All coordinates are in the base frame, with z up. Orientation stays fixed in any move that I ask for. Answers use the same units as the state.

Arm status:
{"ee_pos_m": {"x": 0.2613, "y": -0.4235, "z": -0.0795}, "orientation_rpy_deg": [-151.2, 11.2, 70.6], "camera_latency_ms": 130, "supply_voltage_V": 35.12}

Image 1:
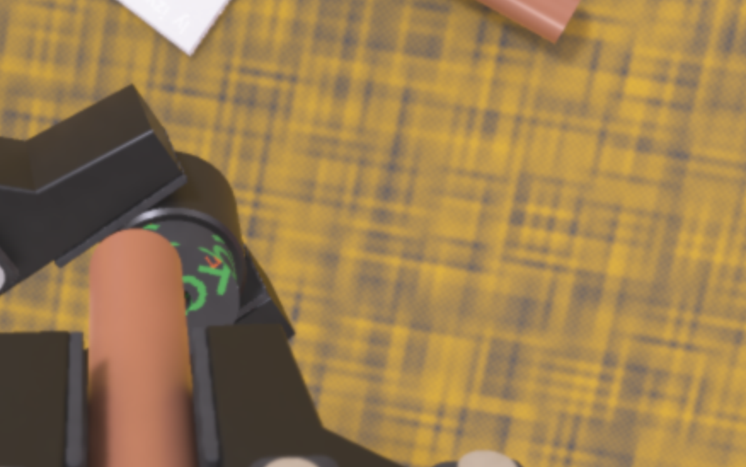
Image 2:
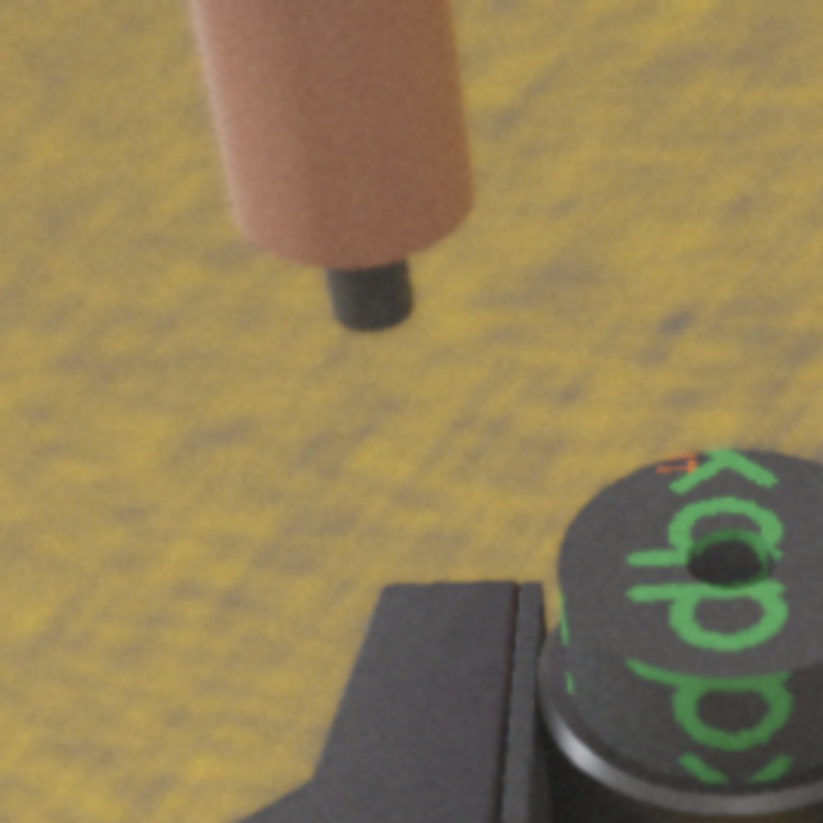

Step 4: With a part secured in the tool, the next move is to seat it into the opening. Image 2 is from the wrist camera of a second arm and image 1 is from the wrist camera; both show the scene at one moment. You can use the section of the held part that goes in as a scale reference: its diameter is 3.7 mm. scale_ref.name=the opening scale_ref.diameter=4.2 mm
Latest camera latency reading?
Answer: 130 ms
